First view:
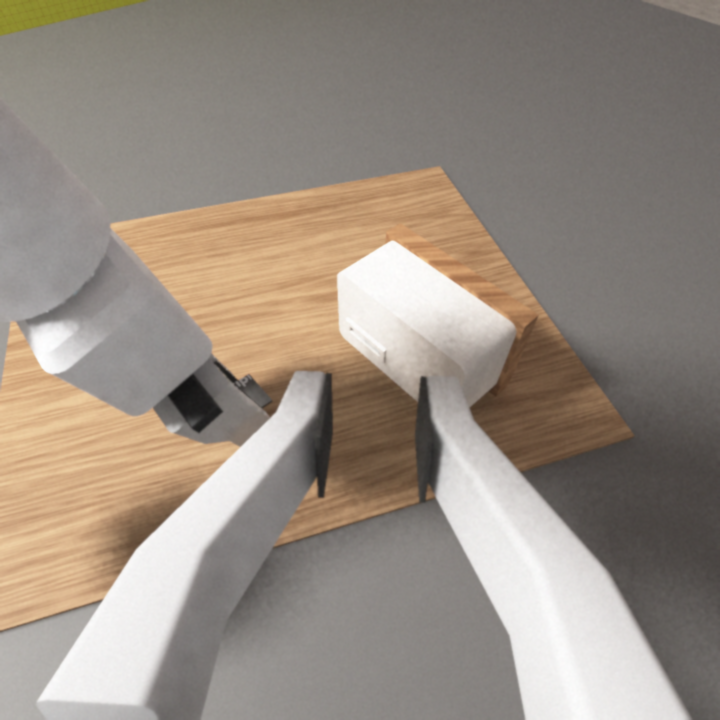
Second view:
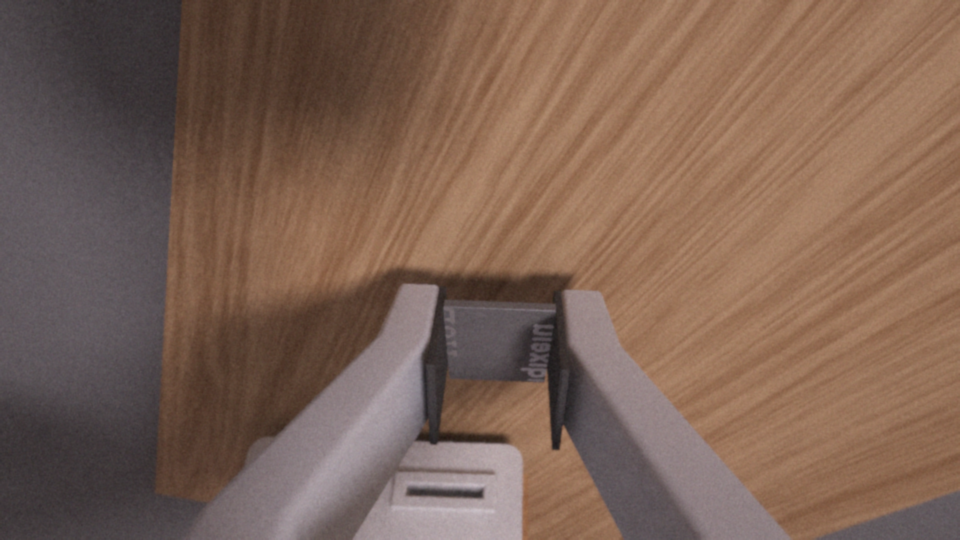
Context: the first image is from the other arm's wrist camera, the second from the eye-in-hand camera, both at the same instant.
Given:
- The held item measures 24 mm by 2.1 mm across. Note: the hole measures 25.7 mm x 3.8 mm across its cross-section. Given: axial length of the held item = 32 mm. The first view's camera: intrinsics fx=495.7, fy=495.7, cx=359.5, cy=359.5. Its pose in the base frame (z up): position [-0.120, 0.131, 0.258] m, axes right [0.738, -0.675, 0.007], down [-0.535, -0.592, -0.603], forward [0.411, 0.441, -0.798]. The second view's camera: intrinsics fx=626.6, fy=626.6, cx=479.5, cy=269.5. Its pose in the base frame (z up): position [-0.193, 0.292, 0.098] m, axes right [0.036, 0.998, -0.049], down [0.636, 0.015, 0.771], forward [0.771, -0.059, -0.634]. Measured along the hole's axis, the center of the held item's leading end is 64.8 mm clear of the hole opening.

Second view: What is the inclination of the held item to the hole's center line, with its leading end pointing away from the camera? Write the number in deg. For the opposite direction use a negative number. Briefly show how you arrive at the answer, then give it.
Leading end at (496, 377)
30 mm back along its center line: (499, 310)
If it were straight, that would be at (494, 307)
The difference has a component of 3.0 px towards the camera
At about 3.76 px/mm, that's 3.0 / 3.76 = 0.8 mm
Its back end leans asin(0.8 / 30) = 2° that way, so its leading end points away from the camera
Answer: 2
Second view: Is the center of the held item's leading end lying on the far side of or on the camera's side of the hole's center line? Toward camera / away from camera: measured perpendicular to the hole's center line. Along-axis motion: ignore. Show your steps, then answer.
The second view: leading end at (496, 377), hole at (444, 490)
The first view: leading end at (260, 387), hole at (364, 341)
Let g be the gap along the axis, d the offset away from the second view's camera, and s the offset to the right in the second view
s ≈ 18.9 mm
In the second view it looks 23.2 mm out along the axis: 0.35 g + 0.93 d - 0.11 s = 23.2
In the first view it looks 64.5 mm out along the axis: 0.9 g + 0.33 d + 0.28 s = 64.5
Solving: g = 64.8 mm, d = 2.8 mm
Answer: Far side
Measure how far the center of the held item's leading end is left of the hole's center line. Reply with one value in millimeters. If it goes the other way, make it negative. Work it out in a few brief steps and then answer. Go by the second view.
Leading end at (496, 377), hole at (444, 490)
Gap along the axis ≈ 64.8 mm
Pushed straight in, it lands at (499, 475)
Its miss has a component of 56.9 px right
Scale that way ≈ 3.02 px/mm
Offset = 56.9 / 3.02 = 18.8 mm
Answer: -18.8
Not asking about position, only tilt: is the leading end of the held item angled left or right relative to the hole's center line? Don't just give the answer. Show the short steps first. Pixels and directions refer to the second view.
Leading end at (496, 377)
30 mm back along its center line: (499, 310)
If it were straight, that would be at (494, 307)
The difference has a component of 3.9 px right
At about 4.6 px/mm, that's 3.9 / 4.6 = 0.8 mm
Its back end leans asin(0.8 / 30) = 2° that way, so its leading end points left
Answer: Left
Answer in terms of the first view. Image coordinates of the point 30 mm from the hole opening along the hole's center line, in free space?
(326, 367)
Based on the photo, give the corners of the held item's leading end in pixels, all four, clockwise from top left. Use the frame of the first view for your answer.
(249, 373), (272, 399), (272, 401), (249, 375)
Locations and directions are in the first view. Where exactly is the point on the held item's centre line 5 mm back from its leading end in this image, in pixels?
(253, 392)
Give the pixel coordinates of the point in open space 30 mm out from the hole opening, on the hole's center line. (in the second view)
(436, 452)
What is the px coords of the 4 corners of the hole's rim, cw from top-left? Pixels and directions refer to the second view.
(406, 483), (483, 486), (482, 497), (405, 494)
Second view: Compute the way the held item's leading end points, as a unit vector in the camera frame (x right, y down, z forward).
[0.00, 0.62, 0.79]
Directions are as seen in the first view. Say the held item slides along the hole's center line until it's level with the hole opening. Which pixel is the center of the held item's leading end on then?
(344, 330)
